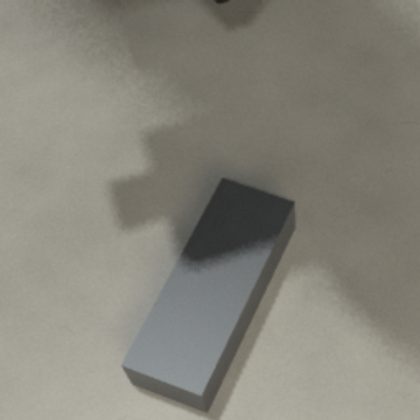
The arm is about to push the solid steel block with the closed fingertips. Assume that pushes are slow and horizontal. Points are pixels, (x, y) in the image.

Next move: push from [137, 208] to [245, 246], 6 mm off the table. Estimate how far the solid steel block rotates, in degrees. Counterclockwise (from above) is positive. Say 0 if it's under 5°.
-35
